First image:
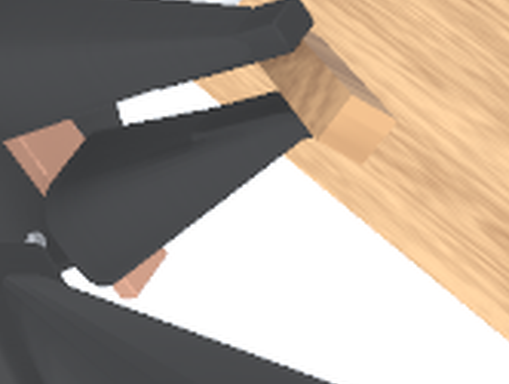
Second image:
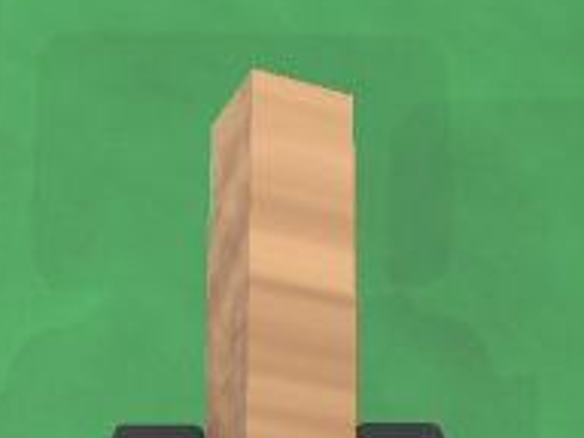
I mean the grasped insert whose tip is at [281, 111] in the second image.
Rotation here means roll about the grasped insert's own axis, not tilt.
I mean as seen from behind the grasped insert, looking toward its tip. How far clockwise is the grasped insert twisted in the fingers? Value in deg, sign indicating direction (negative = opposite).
24
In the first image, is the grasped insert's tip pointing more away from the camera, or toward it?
toward
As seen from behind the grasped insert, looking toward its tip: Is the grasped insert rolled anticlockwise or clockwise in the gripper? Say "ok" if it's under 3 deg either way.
clockwise
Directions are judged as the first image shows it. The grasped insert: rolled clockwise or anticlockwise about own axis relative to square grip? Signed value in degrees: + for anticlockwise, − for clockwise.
24
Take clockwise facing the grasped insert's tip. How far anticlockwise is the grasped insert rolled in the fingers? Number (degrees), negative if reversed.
24
